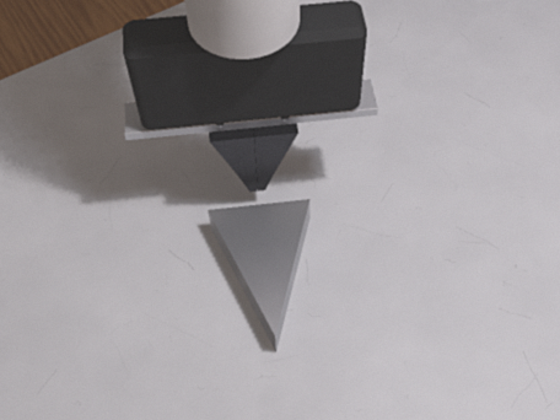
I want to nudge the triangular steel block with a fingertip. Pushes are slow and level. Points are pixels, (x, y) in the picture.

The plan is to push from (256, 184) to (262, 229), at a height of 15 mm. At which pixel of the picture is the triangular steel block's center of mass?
(264, 254)

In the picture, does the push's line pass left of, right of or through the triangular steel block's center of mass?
Through it

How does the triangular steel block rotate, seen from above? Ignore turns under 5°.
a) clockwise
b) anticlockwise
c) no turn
c
